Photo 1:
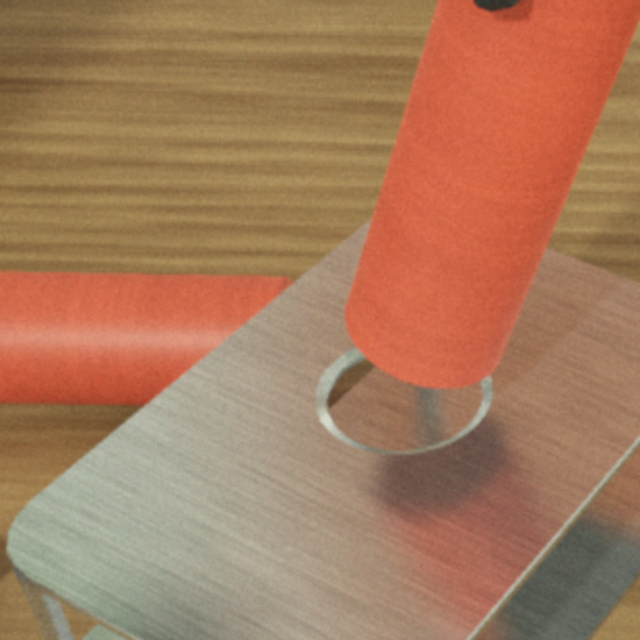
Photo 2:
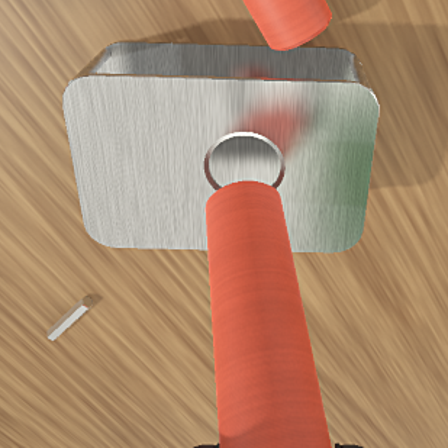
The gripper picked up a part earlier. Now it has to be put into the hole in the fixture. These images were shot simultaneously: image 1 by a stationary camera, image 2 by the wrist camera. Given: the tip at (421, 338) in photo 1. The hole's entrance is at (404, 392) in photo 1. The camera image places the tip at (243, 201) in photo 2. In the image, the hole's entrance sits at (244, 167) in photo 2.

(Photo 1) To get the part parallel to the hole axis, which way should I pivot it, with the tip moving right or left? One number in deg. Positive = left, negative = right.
-19
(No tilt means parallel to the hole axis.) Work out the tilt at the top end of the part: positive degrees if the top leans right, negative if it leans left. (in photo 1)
+19°
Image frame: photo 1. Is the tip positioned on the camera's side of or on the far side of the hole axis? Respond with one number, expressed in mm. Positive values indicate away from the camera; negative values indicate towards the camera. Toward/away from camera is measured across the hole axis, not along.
-3.1
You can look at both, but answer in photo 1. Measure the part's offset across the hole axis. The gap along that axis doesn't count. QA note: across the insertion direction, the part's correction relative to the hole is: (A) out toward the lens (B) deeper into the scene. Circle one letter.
B
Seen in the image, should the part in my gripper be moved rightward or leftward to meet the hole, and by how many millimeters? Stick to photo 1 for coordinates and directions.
Leftward, 4.3 mm
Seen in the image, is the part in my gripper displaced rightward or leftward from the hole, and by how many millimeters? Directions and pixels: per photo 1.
Rightward, 4.3 mm
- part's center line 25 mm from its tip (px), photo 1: (458, 234)
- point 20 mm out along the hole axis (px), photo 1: (394, 311)
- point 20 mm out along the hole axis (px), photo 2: (241, 196)
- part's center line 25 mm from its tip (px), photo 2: (250, 259)
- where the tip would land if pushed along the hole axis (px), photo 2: (245, 178)
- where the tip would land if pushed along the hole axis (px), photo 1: (428, 400)
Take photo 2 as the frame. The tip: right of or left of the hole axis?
right
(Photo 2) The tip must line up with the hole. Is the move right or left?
left
